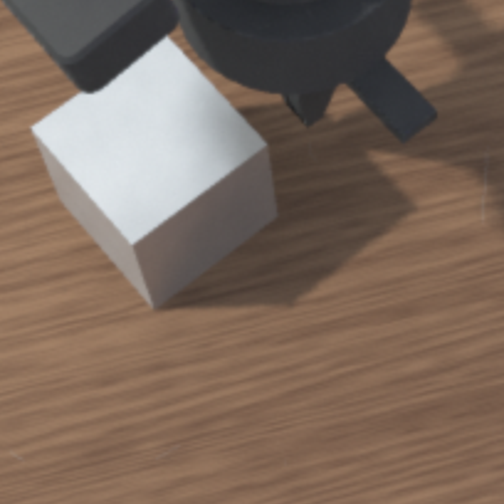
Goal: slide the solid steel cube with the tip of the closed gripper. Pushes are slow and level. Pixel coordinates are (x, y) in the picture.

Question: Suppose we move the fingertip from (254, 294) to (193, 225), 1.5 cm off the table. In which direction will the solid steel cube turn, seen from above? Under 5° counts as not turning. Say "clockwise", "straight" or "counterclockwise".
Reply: straight
